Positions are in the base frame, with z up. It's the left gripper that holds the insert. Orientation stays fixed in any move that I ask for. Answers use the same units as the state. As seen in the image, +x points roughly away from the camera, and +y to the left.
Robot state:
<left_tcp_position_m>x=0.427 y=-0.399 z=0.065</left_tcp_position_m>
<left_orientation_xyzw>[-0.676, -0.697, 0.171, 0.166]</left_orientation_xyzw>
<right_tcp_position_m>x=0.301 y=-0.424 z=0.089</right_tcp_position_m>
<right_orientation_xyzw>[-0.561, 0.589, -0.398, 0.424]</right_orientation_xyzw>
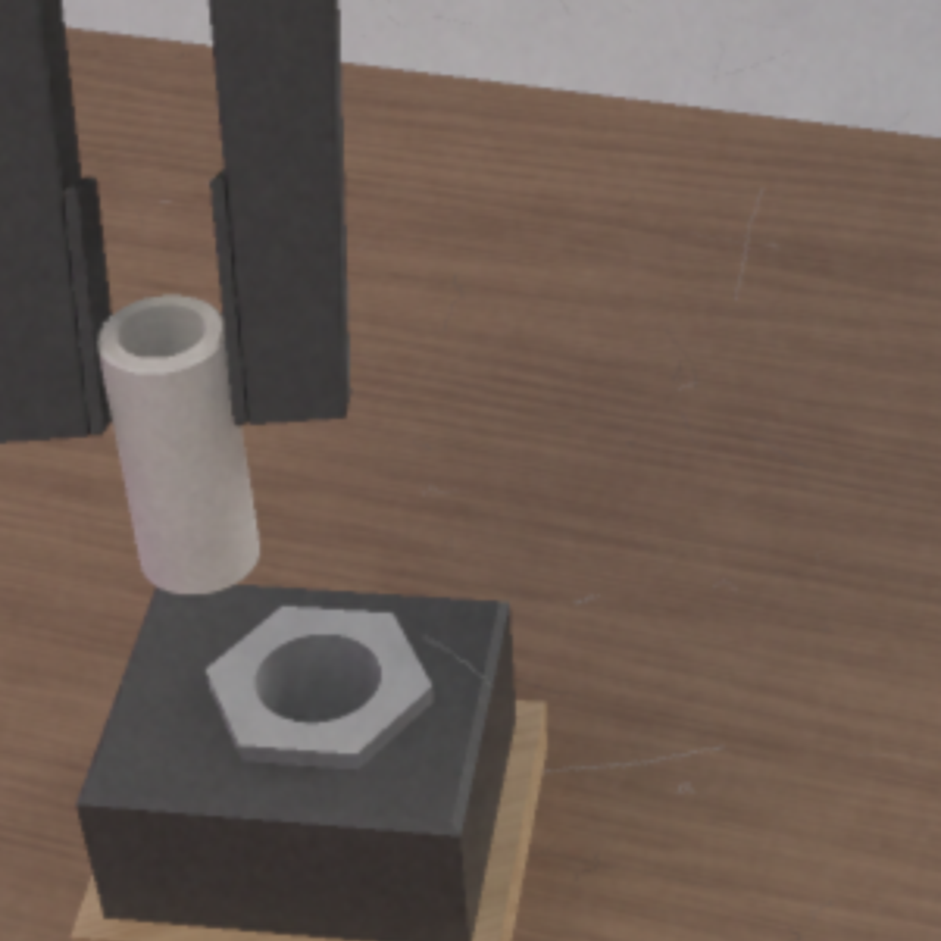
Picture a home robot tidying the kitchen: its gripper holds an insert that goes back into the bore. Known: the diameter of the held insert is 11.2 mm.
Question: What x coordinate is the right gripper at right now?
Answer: 0.301 m
